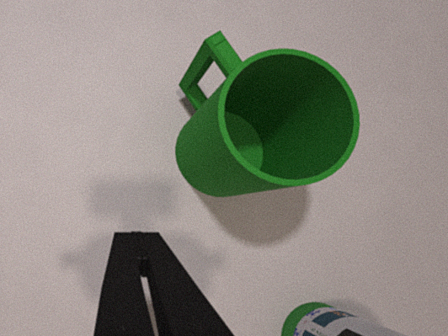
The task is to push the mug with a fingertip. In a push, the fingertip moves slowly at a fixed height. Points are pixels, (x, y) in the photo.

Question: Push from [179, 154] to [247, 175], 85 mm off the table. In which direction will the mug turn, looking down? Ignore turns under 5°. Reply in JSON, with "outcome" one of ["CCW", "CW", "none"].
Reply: {"outcome": "CCW"}

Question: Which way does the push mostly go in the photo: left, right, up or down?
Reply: right
